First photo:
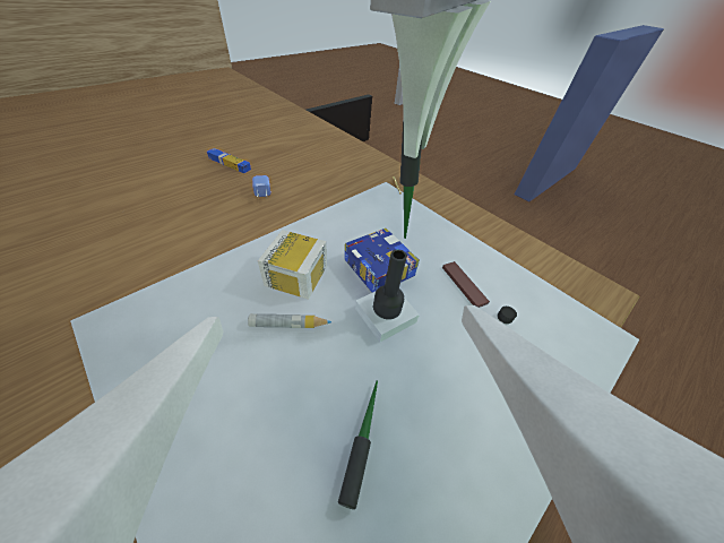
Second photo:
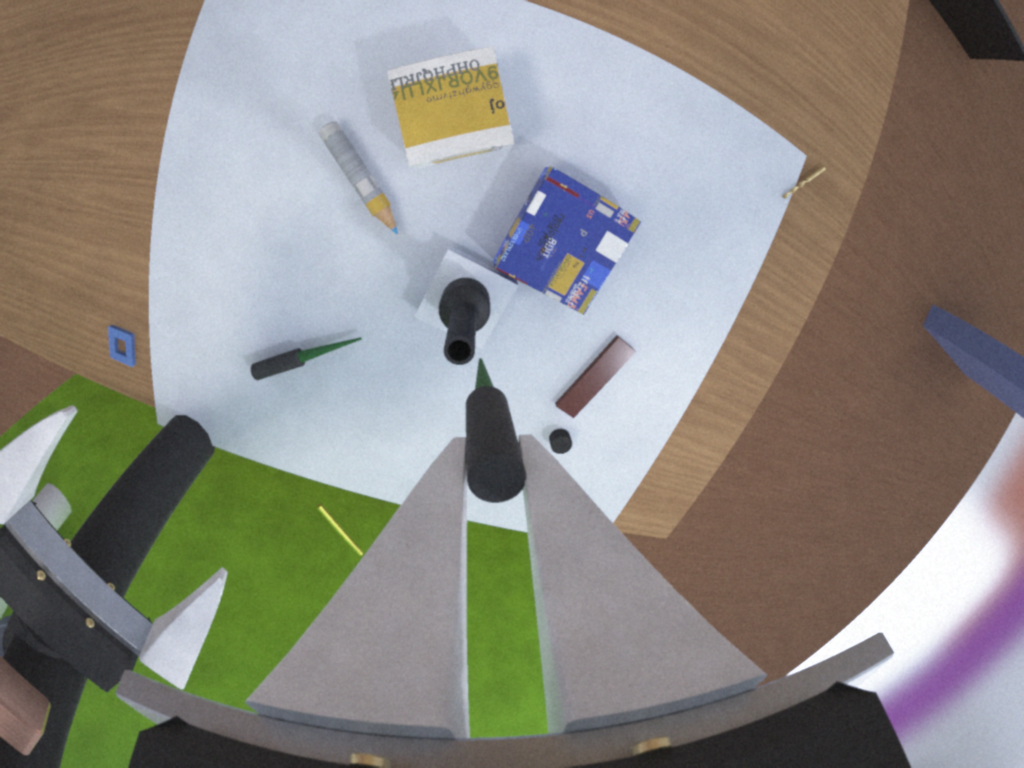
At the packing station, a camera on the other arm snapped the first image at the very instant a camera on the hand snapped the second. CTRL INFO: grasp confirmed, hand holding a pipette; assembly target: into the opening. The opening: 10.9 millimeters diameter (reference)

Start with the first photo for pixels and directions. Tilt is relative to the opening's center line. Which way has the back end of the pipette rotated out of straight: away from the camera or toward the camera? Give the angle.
Away from the camera, 5°
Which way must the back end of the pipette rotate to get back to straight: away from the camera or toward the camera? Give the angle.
Toward the camera, 5°
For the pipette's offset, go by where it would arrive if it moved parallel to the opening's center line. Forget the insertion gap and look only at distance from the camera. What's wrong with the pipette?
Too far from the camera.
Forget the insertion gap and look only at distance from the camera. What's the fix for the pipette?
Move it toward the camera.
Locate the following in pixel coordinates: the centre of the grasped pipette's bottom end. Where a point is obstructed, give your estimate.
[405, 238]
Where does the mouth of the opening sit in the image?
[398, 254]
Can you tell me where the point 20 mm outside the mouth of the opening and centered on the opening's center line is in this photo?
[402, 237]
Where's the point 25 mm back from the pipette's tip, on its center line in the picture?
[406, 213]
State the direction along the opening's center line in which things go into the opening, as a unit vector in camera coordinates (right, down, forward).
[-0.06, 0.67, 0.74]
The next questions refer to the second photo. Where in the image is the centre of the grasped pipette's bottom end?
[480, 360]
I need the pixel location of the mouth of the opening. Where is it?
[459, 350]
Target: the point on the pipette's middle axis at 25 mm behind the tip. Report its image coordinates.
[483, 378]
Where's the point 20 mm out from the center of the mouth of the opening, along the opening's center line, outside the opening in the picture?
[456, 369]
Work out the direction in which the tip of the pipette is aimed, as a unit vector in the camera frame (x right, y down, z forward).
[-0.11, -0.34, 0.93]
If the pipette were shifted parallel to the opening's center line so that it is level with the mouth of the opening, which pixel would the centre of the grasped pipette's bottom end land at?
[480, 349]
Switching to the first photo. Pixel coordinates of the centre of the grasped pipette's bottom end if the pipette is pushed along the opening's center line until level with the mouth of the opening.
[402, 248]
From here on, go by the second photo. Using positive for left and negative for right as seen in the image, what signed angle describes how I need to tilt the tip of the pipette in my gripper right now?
-2°
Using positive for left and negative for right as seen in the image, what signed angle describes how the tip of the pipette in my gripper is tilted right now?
2°
